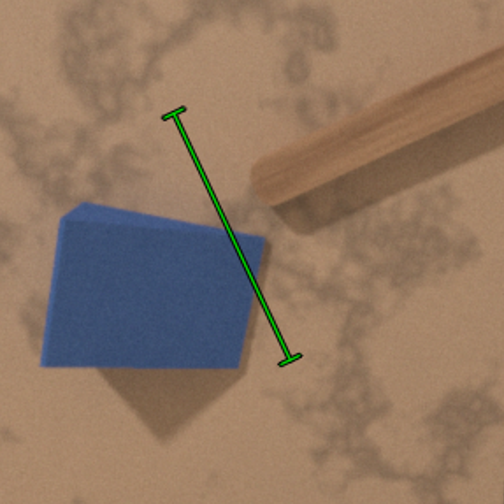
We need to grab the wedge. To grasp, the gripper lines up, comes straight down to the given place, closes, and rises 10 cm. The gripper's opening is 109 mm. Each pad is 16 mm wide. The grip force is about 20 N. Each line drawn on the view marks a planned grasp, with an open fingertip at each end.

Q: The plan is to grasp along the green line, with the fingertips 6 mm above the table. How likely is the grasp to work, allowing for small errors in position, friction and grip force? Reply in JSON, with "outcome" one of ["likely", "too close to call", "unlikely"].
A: {"outcome": "unlikely"}
